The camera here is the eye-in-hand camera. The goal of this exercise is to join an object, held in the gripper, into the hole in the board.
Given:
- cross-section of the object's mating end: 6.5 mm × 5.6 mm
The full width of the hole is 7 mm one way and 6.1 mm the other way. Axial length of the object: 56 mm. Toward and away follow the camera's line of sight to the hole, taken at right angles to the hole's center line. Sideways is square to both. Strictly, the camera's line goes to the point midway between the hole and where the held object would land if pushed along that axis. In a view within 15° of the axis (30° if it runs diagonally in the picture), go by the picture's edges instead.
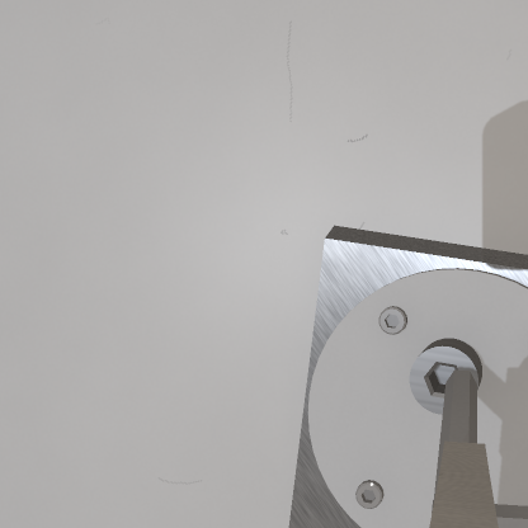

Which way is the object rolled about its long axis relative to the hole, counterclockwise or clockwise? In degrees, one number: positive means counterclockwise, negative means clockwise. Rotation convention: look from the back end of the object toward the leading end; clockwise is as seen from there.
4
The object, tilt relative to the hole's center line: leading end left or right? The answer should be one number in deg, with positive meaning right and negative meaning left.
-9
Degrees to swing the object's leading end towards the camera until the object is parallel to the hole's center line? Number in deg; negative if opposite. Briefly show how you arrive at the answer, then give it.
Leading end at (461, 382)
20 mm back along its center line: (459, 424)
If it were straight, that would be at (447, 410)
The difference has a component of 6.4 px farther from the camera
At about 5.32 px/mm, that's 6.4 / 5.32 = 1.2 mm
Its back end leans asin(1.2 / 20) = 3° that way, so its leading end points closer to the camera
Answer: -3
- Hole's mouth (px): (443, 380)
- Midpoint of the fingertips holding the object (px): (460, 494)
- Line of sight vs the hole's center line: 17 degrees
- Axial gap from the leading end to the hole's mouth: 2.8 mm
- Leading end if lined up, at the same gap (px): (441, 384)
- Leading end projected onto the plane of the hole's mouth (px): (463, 379)
